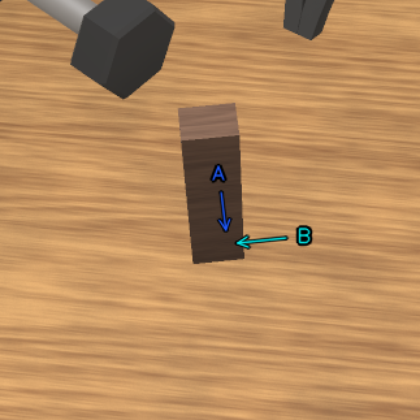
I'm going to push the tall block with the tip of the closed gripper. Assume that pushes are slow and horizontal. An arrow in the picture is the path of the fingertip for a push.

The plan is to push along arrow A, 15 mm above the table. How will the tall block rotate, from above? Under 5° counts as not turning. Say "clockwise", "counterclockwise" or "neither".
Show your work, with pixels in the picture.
The push goes from (221, 192) to (225, 229).
In the picture, it goes mostly down.
The center of mass is at (212, 187). Projected to the push's height, it's at (215, 232).
The push's line passes right of the center of mass.
Pushing down, right of the center of mass, turns it clockwise.
Answer: clockwise
